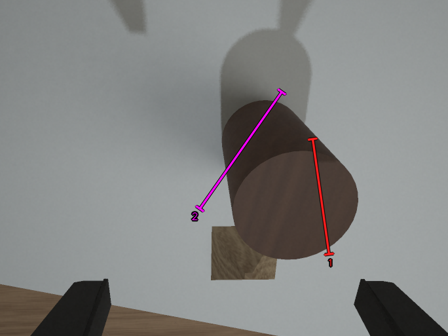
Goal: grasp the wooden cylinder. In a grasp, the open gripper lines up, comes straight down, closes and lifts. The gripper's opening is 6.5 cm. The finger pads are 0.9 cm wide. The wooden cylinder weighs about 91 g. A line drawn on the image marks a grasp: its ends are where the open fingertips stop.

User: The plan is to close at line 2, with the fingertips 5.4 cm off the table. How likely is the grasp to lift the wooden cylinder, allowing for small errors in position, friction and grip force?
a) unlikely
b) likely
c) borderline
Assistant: a
